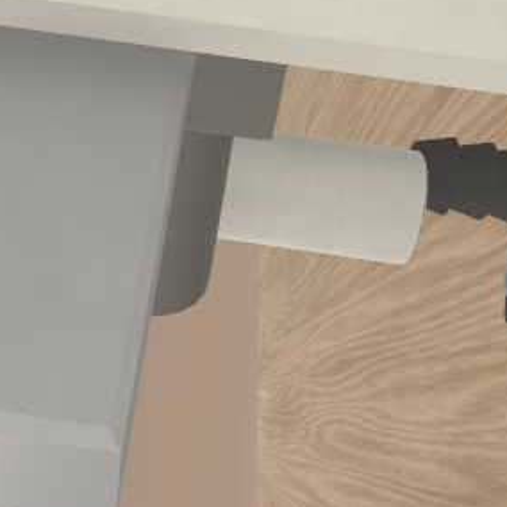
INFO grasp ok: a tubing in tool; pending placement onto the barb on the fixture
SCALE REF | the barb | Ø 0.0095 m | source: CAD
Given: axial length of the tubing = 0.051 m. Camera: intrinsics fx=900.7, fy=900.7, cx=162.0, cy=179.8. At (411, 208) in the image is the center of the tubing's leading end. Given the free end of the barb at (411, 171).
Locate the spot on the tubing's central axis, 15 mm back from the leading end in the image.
(284, 190)
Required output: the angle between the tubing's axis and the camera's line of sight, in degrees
77
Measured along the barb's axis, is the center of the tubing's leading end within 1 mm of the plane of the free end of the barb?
Yes
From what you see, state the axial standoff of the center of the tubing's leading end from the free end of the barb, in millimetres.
0.2
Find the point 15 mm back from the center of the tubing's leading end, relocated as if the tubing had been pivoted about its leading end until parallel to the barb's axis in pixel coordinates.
(284, 190)
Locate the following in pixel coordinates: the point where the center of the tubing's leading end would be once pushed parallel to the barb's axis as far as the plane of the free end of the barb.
(413, 208)
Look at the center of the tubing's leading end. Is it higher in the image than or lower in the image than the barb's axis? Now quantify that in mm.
4.3 mm lower
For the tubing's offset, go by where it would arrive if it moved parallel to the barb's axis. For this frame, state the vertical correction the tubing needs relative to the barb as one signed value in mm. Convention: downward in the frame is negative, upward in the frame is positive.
+4.3 mm
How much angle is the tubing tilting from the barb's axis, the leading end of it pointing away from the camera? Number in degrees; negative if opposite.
0
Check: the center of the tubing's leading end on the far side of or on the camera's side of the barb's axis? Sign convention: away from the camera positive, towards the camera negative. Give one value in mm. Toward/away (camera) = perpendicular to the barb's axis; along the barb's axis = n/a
-3.3
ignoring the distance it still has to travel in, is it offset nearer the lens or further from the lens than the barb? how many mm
nearer the lens, 3.3 mm
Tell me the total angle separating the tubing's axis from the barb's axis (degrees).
0
